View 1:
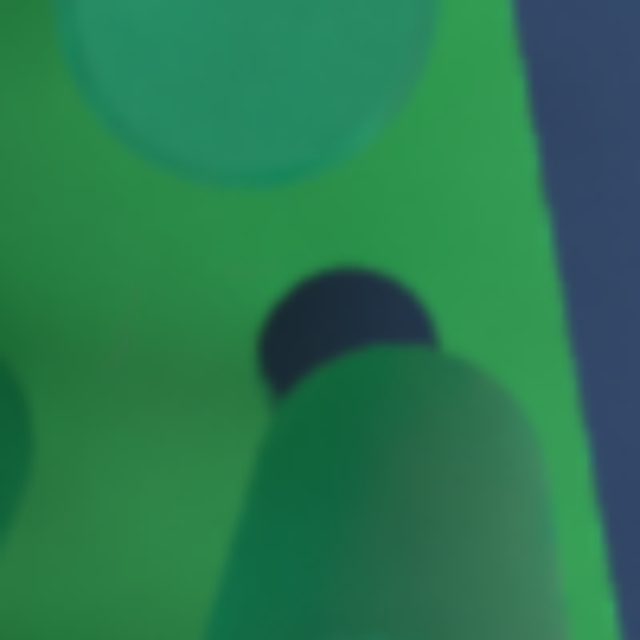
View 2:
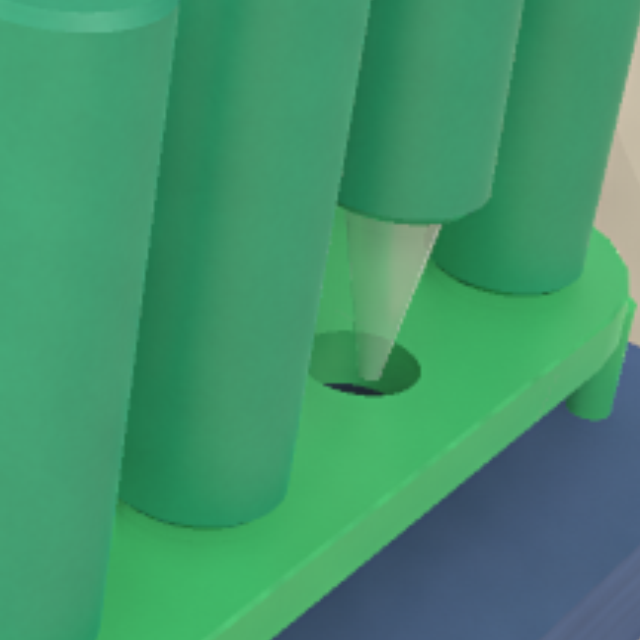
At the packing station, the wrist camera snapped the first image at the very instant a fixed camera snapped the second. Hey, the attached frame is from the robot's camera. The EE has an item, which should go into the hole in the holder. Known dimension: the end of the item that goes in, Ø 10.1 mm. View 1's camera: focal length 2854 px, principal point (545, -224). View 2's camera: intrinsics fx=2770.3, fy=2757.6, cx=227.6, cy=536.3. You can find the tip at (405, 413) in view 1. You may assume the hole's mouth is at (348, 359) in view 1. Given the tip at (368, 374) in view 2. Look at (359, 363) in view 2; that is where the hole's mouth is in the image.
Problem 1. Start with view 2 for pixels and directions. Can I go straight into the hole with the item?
Not yet. Tilt the item's back end 2° toward the camera, pivoting on its tip. Shift the item 1.1 mm left and 4.7 mm away from the camera. Then slide it straight in.

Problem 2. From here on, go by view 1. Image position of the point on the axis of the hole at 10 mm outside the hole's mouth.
(349, 394)

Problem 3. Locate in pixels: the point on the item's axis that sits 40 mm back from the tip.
(392, 591)

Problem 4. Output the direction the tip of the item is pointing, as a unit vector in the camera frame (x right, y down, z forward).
[-0.03, 0.00, 1.00]

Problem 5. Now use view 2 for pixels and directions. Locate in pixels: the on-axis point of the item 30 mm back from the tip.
(413, 81)

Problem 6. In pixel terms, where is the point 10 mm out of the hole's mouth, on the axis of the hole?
(375, 273)

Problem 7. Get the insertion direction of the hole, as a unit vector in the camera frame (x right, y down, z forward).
[-0.13, 0.82, 0.57]

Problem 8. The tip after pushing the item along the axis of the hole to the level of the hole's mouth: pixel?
(366, 389)

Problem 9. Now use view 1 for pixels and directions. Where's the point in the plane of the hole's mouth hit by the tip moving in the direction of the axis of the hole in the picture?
(405, 407)

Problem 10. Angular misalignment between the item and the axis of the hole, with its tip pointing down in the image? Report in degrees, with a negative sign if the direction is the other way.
+1

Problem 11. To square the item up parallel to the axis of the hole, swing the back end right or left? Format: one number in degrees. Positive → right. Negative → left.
+3
